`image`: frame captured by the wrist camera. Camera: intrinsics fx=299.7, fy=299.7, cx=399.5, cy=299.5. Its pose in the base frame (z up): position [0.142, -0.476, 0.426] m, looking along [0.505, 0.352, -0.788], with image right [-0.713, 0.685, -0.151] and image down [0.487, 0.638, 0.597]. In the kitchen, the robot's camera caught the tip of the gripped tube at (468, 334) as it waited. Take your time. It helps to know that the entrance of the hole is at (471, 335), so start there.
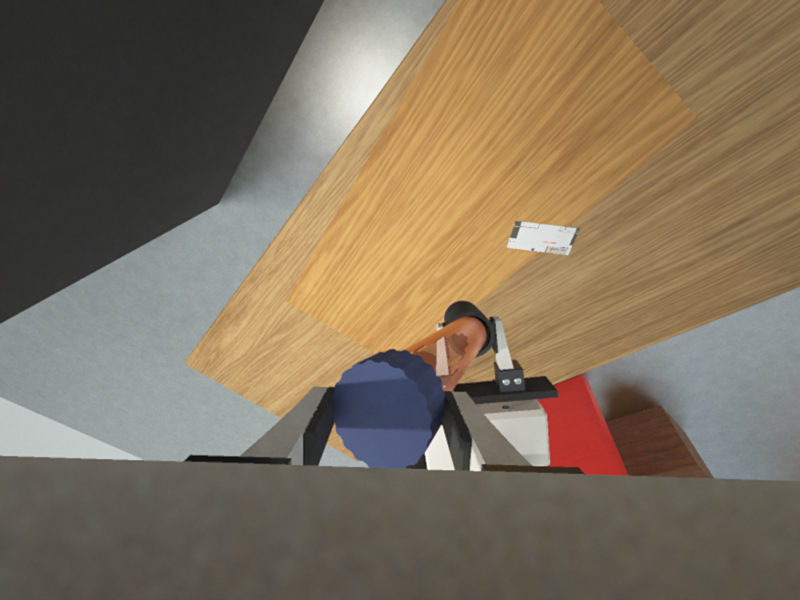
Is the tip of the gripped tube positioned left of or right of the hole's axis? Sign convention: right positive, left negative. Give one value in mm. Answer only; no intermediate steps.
-2

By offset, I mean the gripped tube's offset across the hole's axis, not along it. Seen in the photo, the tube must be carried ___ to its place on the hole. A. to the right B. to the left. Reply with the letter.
A

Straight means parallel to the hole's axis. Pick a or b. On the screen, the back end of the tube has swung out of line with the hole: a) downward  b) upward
b

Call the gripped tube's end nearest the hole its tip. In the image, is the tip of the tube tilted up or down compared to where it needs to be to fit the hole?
down

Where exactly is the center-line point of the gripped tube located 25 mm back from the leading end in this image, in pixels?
(460, 340)

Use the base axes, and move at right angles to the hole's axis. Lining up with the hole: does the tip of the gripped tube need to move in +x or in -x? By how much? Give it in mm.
1 mm -x

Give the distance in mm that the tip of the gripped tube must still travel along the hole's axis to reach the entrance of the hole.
Hard to tell at this size: probably 0 to 17 mm. A closer look would settle it.

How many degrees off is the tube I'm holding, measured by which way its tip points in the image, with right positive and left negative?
16.6°

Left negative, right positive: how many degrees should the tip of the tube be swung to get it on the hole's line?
-16.6°

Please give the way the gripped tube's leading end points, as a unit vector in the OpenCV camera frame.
[0.39, -0.06, 0.92]

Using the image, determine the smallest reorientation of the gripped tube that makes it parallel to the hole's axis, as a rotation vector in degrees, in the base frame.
[-12, -9, -8]

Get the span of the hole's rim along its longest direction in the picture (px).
40

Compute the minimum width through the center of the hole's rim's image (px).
38

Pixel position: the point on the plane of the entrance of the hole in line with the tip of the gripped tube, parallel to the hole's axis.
(467, 332)

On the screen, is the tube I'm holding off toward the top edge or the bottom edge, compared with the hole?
top

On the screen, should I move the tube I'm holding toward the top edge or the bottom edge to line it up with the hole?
bottom

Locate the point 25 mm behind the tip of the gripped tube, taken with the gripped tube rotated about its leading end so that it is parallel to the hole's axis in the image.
(473, 344)
